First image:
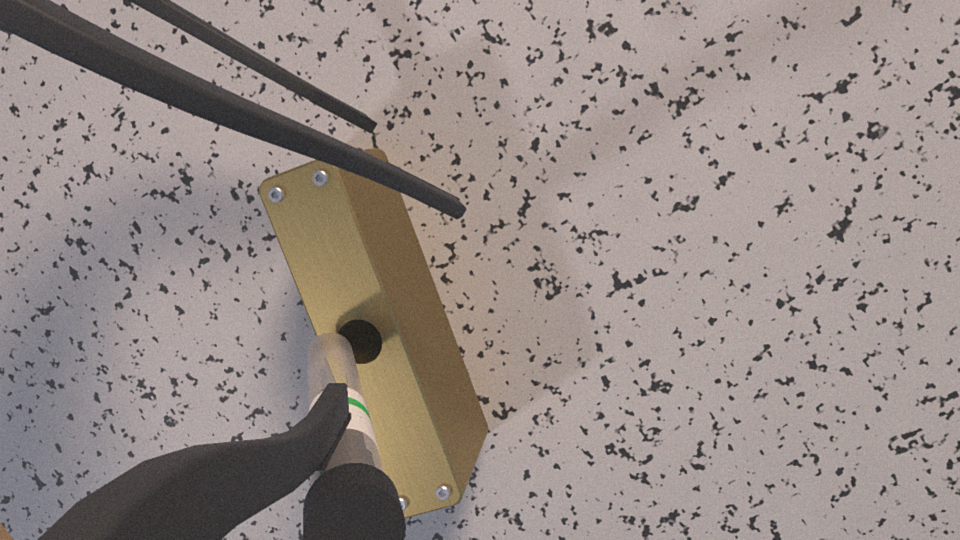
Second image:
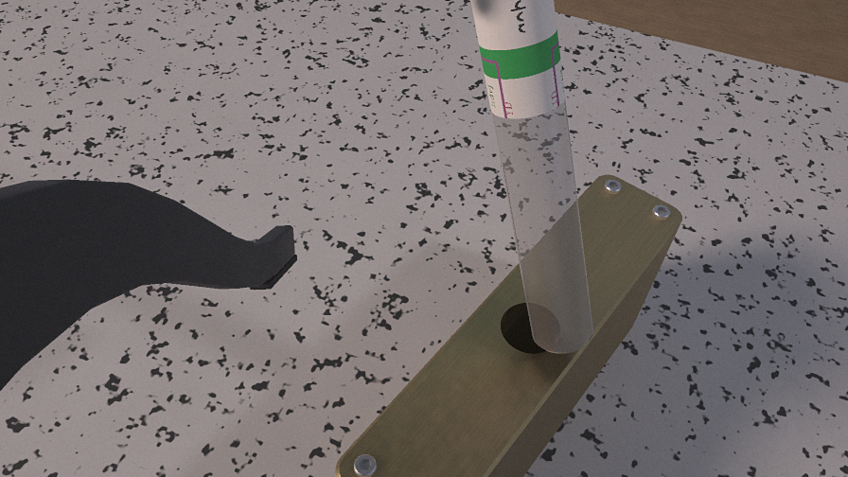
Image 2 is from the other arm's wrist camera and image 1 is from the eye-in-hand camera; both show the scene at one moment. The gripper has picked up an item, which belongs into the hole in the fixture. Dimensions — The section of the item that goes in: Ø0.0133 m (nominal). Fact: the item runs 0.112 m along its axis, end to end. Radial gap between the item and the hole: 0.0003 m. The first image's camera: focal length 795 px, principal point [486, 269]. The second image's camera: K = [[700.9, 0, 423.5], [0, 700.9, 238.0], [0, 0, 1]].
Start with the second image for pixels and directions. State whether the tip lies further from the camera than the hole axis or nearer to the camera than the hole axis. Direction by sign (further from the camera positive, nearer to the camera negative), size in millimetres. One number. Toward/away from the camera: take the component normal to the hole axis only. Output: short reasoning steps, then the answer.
The second image: tip at [562, 334], hole at [530, 327]
The first image: tip at [329, 354], hole at [359, 341]
Let g be the gap along the axis, d the offset away from the second image's camera, and s the offset to the right in the second image
s ≈ 7.4 mm
In the second image it looks 0.4 mm out along the axis: 0.56 g + 0.83 d - 0.03 s = 0.4
In the first image it looks -3.4 mm across the axis (down is positive): 1.0 d - 0.08 s = -3.4
Solving: g = 5.3 mm, d = -2.8 mm
Final answer: -2.8

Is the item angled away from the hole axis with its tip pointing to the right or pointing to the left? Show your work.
Tip at [562, 334]
50 mm back along its center line: [531, 130]
If it were straight, that would be at [616, 174]
The difference has a component of 94.9 px to the left
At about 5.81 px/mm, that's 94.9 / 5.81 = 16.3 mm
Its back end leans asin(16.3 / 50) = 19° that way, so its tip points to the right
Final answer: right

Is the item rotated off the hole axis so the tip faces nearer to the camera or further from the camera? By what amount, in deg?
nearer, 12 degrees

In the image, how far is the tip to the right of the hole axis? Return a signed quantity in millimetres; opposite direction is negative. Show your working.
Tip at [562, 334], hole at [530, 327]
Gap along the axis ≈ 5.4 mm
Pushed straight in, it lands at [558, 347]
Its miss has a component of 32.8 px to the right
Scale that way ≈ 4.46 px/mm
Offset = 32.8 / 4.46 = 7.4 mm
Final answer: +7.4
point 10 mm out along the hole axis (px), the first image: [348, 352]
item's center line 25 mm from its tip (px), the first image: [332, 377]
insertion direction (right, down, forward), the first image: [0.16, -0.20, 0.97]
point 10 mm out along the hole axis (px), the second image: [536, 303]
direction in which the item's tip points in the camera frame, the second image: [0.22, 0.82, 0.53]
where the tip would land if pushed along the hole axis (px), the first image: [335, 348]

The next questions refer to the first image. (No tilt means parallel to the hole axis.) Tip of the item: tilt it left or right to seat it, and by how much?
Right by 22°

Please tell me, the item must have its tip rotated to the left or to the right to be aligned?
To the right.

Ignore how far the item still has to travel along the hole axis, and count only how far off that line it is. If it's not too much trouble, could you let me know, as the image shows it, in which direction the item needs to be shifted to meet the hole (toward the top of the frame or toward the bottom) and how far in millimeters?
Toward the top of the frame, 2.4 mm

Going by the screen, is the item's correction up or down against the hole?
The correction is up on the screen.
